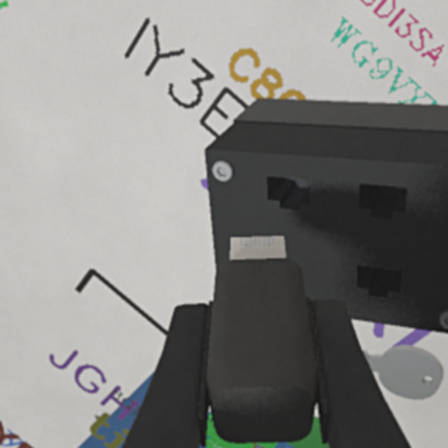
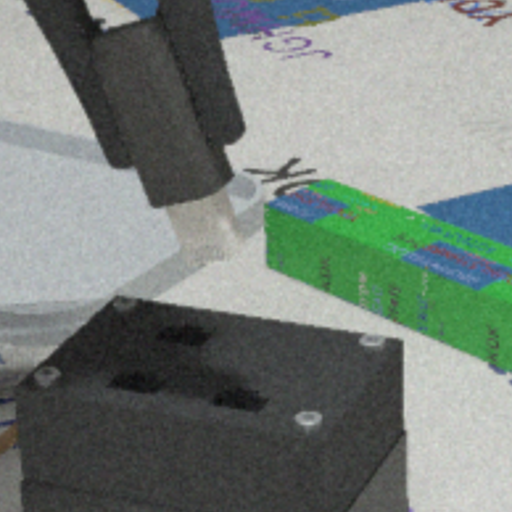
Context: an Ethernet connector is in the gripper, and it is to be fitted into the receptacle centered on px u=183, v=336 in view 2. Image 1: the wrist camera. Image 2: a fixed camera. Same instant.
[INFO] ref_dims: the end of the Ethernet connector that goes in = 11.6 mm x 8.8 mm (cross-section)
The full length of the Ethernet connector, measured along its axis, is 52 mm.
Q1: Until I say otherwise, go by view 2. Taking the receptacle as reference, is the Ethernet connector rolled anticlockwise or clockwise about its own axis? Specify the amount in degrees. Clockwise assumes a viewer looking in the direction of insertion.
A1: 1° clockwise

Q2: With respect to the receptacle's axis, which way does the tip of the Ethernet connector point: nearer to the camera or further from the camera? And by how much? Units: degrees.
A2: 9° nearer

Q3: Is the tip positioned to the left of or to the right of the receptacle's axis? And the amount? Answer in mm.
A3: 8.5 mm right

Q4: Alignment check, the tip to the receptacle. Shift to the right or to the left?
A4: left

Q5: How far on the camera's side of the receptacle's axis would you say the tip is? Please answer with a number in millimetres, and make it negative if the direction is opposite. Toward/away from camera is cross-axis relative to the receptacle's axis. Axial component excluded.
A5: 32.3

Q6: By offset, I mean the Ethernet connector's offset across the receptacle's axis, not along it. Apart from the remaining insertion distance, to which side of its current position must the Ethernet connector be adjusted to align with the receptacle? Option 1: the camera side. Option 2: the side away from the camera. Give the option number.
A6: 2
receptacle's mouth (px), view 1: (378, 279)
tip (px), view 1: (257, 249)
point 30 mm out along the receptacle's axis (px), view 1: (357, 343)
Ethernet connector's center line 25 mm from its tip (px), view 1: (259, 313)
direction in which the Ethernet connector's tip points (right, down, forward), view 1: [0.01, -0.48, 0.87]
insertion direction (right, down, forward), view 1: [0.34, -0.48, 0.81]
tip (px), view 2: (218, 257)
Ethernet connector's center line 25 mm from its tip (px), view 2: (176, 149)
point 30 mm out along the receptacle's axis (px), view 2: (176, 217)
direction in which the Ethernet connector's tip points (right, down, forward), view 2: [0.33, 0.91, 0.25]
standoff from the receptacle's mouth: 34.5 mm
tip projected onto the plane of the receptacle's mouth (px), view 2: (225, 401)
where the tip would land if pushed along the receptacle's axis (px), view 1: (298, 188)

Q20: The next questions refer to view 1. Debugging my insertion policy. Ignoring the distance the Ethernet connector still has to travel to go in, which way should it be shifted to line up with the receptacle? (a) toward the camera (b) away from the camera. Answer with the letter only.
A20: b

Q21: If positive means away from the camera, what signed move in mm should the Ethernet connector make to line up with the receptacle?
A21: +15.3 mm
